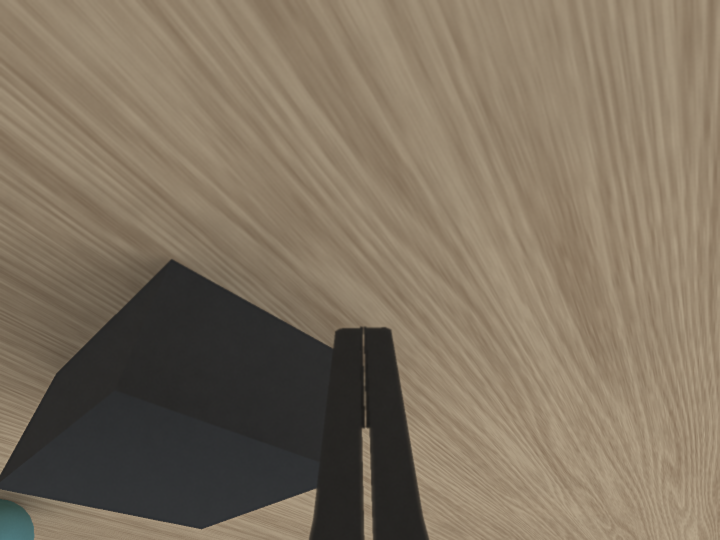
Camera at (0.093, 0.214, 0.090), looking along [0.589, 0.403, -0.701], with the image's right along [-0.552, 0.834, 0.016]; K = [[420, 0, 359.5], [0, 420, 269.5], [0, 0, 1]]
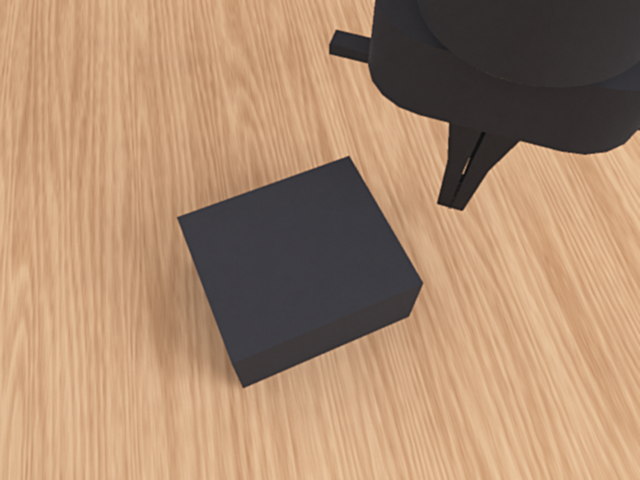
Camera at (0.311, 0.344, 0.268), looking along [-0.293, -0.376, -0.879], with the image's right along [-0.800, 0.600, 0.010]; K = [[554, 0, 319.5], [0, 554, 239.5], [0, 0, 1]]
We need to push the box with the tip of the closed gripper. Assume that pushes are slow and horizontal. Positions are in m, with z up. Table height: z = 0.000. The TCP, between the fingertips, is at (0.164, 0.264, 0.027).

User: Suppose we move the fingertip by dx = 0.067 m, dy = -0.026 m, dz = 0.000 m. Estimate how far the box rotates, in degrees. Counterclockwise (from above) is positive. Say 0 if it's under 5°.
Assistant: 14

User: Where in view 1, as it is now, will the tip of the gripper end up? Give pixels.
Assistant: (178, 412)
